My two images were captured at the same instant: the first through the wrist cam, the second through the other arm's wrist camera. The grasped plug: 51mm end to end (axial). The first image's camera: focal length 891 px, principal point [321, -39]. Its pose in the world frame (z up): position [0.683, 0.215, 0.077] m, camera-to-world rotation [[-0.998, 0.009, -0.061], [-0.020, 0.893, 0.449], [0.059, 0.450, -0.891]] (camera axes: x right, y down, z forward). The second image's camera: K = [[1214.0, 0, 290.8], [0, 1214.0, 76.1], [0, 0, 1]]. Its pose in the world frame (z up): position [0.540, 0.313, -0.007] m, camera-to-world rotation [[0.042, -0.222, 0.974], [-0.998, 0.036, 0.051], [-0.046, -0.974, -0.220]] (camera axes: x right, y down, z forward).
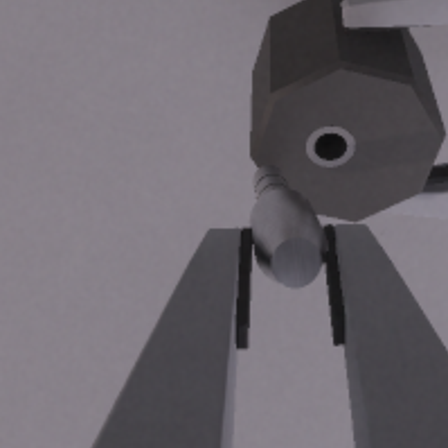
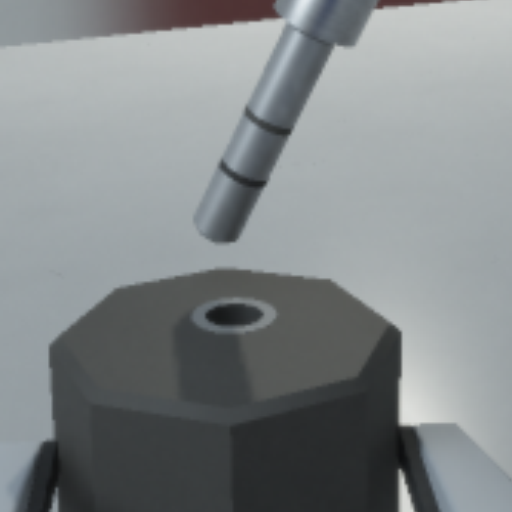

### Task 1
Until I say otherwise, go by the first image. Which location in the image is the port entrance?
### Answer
[330, 146]

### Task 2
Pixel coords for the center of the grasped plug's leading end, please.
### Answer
[268, 180]

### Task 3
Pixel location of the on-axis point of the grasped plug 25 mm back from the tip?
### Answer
[279, 213]

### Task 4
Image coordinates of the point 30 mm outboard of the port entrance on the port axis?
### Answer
[341, 254]

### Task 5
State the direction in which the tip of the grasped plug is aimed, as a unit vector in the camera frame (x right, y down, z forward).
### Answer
[-0.13, 0.02, 0.99]

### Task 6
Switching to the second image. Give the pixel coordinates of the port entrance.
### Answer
[234, 315]

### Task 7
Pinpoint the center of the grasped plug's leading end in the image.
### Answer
[213, 233]

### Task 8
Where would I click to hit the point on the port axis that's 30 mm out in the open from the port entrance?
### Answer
[228, 62]

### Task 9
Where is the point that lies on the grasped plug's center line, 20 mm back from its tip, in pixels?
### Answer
[279, 97]

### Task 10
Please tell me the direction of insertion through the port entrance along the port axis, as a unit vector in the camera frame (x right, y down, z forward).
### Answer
[0.01, 0.98, 0.22]

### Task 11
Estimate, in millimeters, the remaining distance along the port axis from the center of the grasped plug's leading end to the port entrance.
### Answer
5.4 mm

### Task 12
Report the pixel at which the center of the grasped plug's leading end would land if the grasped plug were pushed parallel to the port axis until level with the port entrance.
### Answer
[214, 274]

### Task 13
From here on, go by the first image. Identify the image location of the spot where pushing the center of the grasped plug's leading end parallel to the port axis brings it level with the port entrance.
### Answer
[268, 162]

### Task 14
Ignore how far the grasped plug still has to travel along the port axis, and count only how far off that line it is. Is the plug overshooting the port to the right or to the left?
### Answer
left

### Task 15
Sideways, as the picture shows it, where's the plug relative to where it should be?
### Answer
Too far left

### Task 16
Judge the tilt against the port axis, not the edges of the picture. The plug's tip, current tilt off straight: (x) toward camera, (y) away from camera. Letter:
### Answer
y

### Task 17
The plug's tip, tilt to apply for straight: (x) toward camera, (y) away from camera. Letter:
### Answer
x

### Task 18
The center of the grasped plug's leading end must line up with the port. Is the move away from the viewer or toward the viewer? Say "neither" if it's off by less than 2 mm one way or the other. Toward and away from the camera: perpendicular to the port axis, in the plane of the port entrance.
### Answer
Toward

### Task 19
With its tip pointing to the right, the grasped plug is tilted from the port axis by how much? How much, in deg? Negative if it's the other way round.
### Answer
-6

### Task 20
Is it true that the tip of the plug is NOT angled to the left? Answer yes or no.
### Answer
no

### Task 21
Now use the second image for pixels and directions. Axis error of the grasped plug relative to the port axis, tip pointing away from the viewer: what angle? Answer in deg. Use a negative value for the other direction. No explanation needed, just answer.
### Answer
8

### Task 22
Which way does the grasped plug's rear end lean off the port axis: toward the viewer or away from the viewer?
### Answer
Toward
